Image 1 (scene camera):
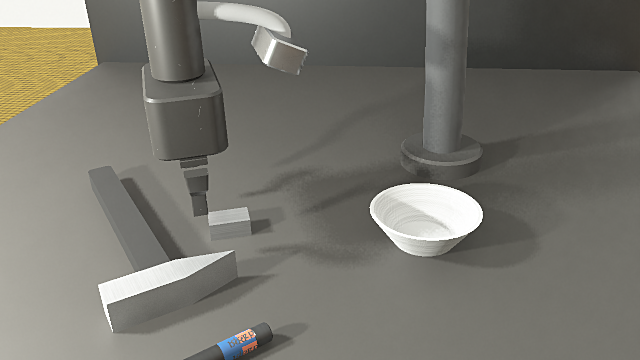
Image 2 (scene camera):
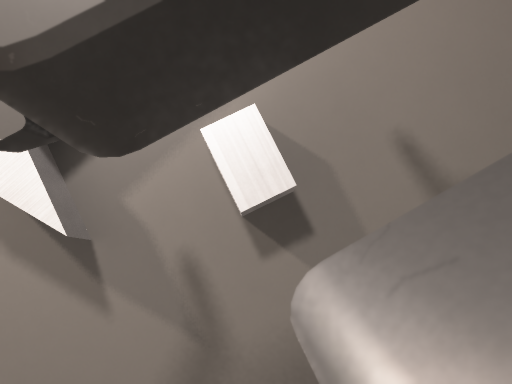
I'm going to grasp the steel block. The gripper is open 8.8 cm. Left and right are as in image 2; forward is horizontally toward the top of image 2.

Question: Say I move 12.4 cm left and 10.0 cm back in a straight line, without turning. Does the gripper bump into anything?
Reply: No.
